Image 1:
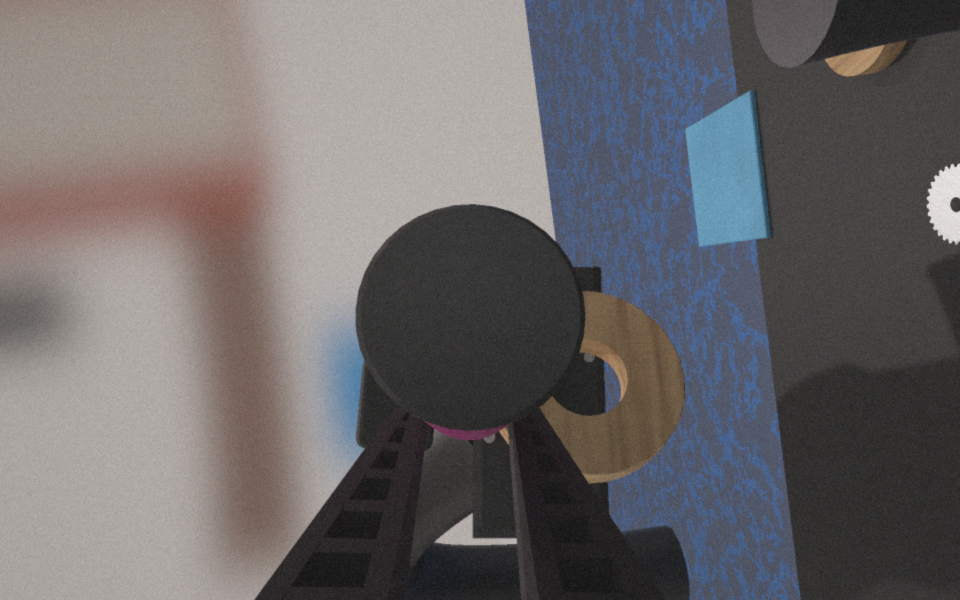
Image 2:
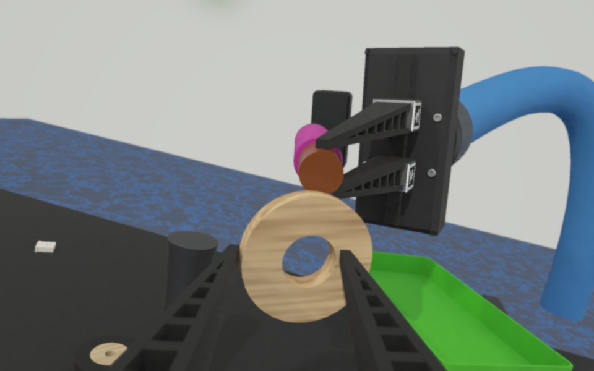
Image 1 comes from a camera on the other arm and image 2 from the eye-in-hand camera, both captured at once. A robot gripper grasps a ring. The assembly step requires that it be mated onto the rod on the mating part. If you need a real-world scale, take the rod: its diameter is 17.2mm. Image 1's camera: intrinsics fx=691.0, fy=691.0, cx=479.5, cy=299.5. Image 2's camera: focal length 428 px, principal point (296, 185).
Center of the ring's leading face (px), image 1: (586, 376)
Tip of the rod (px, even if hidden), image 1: (468, 394)
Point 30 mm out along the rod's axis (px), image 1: (468, 403)
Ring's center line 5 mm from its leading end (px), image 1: (583, 383)
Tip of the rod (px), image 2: (321, 173)
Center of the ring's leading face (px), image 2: (303, 252)
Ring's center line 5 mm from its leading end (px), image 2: (306, 257)
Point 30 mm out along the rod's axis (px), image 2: (326, 192)
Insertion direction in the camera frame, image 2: [0.01, -0.22, 0.97]
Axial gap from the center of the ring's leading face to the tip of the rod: 7.0 mm
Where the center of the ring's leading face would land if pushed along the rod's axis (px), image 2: (303, 245)
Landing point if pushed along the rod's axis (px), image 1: (591, 373)
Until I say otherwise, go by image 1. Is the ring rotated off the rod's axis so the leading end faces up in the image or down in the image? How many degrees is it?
15° up
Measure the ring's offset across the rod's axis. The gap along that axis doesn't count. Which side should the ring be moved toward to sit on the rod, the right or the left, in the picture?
left
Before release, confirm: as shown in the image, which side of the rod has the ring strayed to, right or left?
Right
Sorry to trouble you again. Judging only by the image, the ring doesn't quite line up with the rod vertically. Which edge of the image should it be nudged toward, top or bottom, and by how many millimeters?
Bottom, 5.1 mm
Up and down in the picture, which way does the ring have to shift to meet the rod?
Down
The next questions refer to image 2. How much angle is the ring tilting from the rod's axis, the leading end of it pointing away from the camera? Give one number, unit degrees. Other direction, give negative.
-4
